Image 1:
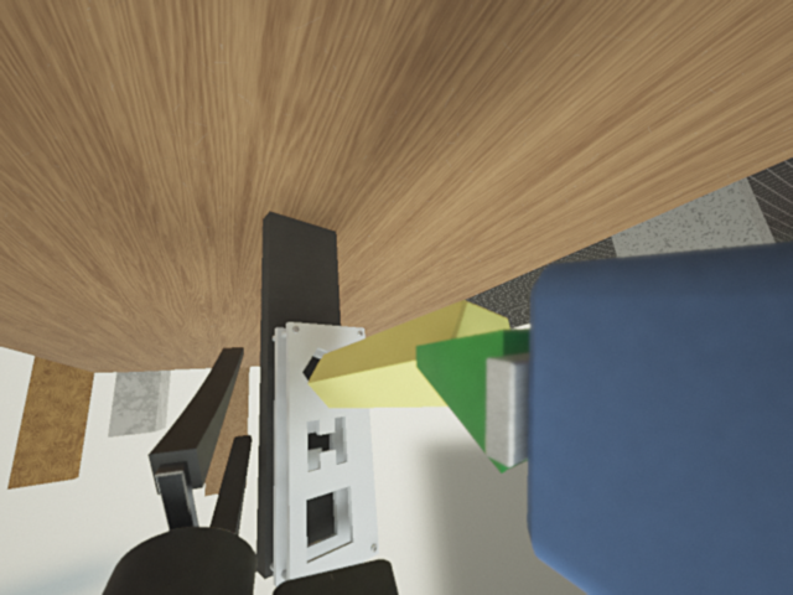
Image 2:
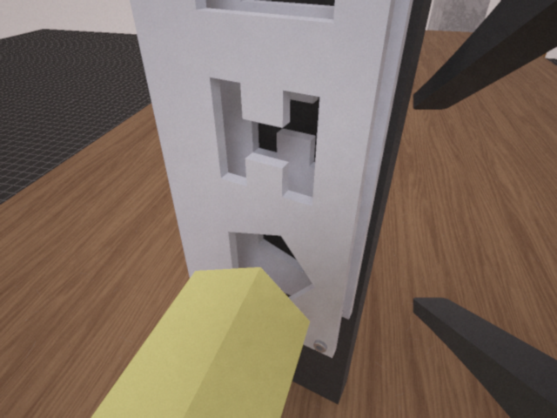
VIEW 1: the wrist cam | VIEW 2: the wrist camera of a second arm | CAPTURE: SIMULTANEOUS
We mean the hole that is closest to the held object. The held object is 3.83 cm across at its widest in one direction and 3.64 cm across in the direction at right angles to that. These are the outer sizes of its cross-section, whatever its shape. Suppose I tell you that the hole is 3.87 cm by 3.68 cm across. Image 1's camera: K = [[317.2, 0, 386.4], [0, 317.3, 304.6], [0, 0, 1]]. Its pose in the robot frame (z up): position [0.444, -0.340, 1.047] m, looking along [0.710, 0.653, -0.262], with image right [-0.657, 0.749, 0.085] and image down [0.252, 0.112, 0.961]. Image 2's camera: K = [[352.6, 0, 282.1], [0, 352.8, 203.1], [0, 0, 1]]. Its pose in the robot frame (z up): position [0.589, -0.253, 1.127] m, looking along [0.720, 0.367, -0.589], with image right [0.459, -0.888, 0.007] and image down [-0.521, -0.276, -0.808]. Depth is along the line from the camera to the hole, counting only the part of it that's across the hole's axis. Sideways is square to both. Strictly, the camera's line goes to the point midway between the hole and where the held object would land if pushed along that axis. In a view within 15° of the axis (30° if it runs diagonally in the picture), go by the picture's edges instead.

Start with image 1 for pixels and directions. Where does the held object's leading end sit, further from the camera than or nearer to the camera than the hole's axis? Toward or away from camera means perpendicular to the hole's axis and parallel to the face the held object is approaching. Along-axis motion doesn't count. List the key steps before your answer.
Image 1: tip at [333, 380], hole at [325, 371]
Image 2: tip at [249, 304], hole at [266, 268]
Let g be the gap along the axis, d the offset away from image 1's camera, and s the offset downward in image 1
s ≈ 7.2 mm
In image 1 it looks 4.9 mm out along the axis: 0.52 g + 0.86 d - 0.02 s = 4.9
In image 2 it looks 12.1 mm out along the axis: 0.81 g + 0.32 d - 0.5 s = 12.1
Solving: g = 22.4 mm, d = -7.7 mm
Answer: Nearer
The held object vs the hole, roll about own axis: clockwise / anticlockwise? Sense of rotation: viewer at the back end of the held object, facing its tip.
Anticlockwise
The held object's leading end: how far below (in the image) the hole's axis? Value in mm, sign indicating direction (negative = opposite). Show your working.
Tip at [333, 380], hole at [325, 371]
Gap along the axis ≈ 22.5 mm
Pushed straight in, it lands at [318, 382]
Its miss has a component of 9.3 px toward the bottom of the picture
Scale that way ≈ 1.29 px/mm
Offset = 9.3 / 1.29 = 7.2 mm
Answer: 7.2
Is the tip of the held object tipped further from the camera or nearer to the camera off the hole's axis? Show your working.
If it were straight, the held object would be seen about 32° from end-on
It's seen about 23° from end-on
Its back end leans 32 - 23 = 9° nearer to the camera, so its tip points further from the camera
Answer: Further
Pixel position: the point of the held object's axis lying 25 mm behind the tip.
[348, 377]
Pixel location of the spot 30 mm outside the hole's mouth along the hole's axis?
[346, 367]
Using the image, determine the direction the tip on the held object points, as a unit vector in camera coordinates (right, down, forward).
[-0.53, 0.27, 0.81]
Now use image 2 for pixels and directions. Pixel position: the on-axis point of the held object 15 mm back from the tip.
[229, 344]
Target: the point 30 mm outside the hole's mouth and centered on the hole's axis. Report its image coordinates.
[220, 329]
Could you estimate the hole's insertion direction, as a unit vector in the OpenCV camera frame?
[0.46, -0.52, 0.72]
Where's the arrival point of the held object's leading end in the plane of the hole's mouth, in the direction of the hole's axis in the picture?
[282, 259]
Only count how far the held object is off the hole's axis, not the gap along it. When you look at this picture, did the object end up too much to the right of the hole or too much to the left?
right
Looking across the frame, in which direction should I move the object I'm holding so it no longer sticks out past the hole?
To the left.
